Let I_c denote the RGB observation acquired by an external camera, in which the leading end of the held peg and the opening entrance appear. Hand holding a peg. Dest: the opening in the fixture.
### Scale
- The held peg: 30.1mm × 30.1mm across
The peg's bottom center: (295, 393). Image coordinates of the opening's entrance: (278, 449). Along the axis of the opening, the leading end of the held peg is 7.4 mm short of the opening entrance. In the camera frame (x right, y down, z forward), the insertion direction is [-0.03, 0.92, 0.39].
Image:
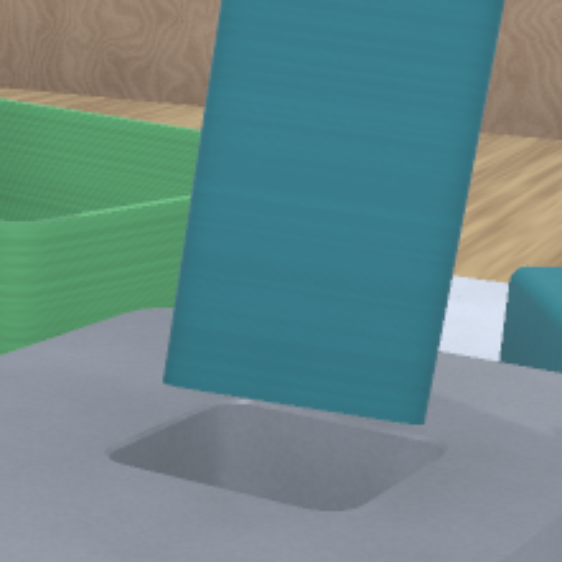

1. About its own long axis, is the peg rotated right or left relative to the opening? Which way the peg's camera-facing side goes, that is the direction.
Right

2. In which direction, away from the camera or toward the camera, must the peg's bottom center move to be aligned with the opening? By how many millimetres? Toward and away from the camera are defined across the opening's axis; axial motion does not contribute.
Away, 1 mm

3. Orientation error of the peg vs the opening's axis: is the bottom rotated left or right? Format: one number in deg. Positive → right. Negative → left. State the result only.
-5

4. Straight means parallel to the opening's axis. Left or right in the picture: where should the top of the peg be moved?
Left

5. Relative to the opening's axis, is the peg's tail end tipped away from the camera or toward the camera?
Away

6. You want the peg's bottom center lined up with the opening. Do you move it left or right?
Left

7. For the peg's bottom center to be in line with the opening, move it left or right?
Left

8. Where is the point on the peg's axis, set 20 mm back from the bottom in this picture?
(323, 225)

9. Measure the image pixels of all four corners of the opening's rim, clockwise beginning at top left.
(94, 455), (228, 395), (456, 443), (340, 515)

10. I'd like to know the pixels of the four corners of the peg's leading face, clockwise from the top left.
(159, 384), (183, 364), (414, 401), (426, 427)

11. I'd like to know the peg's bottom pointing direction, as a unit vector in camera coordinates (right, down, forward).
[-0.14, 0.96, 0.23]

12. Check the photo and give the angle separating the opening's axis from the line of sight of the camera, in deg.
72 degrees

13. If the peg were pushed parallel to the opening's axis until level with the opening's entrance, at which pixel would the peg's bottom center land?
(290, 452)
